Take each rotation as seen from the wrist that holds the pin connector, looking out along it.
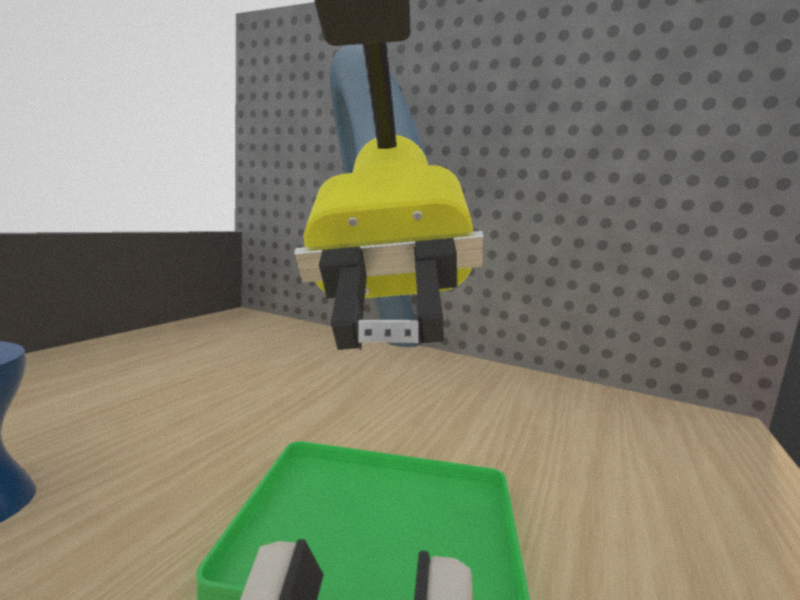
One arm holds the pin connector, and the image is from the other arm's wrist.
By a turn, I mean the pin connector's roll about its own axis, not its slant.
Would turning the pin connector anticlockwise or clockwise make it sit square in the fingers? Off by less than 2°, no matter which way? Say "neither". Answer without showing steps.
Clockwise
